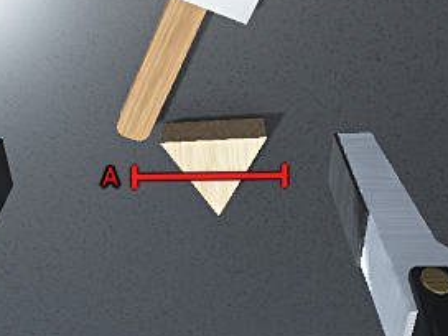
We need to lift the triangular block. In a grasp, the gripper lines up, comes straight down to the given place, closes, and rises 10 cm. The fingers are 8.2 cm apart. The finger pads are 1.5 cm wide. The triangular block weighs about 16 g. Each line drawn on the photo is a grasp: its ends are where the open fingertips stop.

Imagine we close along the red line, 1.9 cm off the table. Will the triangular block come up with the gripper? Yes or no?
No
